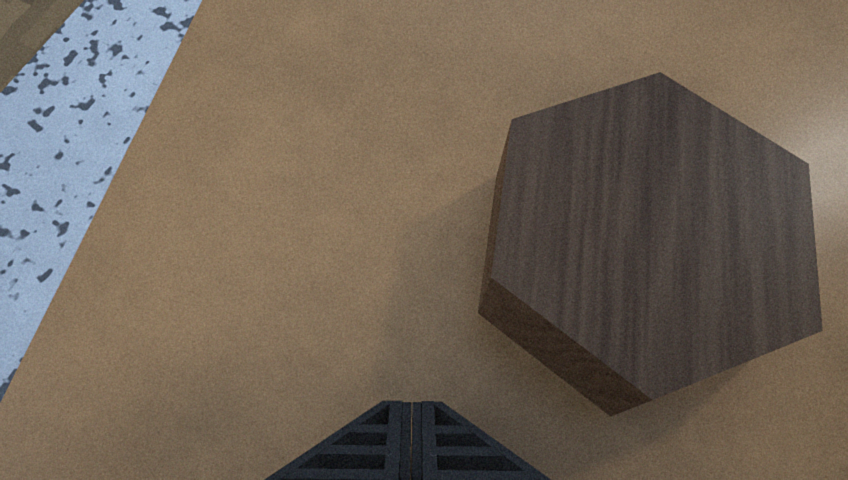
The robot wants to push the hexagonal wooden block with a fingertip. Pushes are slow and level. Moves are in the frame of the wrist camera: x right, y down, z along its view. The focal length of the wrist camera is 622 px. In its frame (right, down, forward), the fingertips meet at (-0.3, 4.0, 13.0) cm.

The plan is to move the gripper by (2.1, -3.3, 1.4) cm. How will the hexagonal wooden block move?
It slides, and turns clockwise by about 10° (seen from above).

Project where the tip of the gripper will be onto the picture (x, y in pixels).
(501, 272)

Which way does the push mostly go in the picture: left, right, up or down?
up

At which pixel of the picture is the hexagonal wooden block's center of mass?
(635, 241)

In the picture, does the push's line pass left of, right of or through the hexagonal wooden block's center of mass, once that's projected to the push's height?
Left of it
